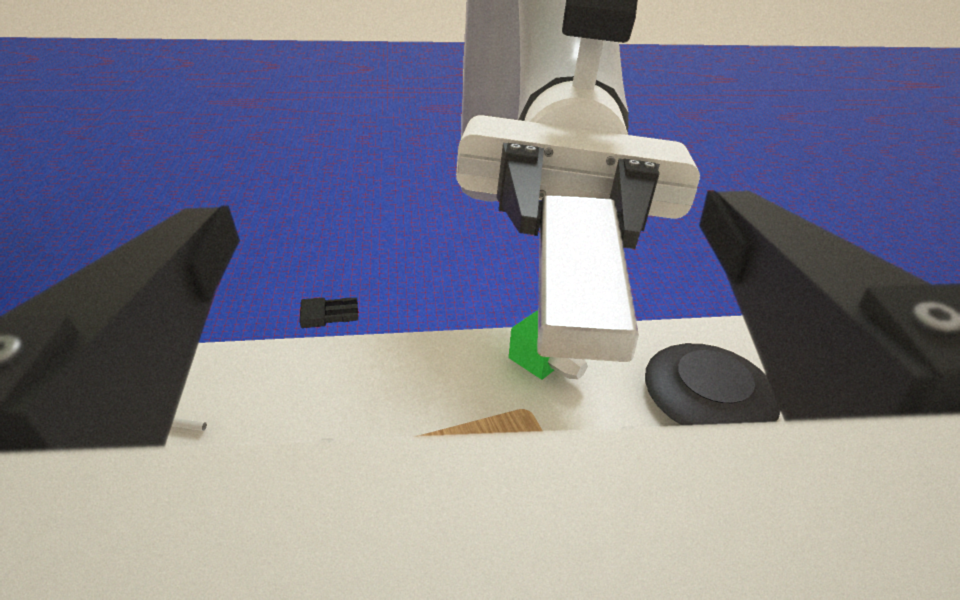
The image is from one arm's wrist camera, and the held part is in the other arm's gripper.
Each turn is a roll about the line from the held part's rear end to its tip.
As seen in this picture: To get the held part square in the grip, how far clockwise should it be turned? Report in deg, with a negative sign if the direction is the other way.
4
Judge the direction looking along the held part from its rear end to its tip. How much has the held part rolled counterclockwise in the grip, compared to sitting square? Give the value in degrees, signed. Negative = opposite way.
-4
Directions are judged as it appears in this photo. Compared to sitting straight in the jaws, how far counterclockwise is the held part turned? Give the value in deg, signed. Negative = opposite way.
4
